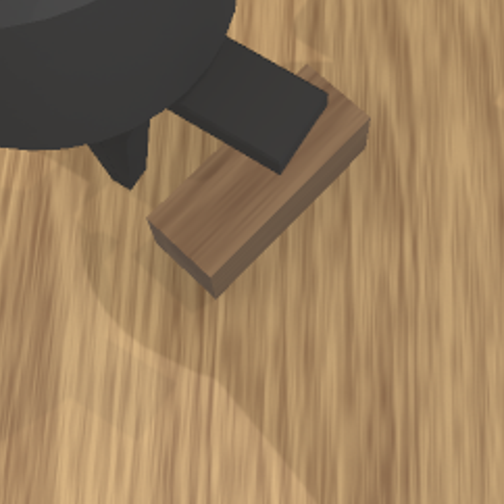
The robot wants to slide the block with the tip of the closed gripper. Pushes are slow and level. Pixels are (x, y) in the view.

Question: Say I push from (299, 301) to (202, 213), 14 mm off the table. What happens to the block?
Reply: It slides, and turns clockwise by about 30° (seen from above).
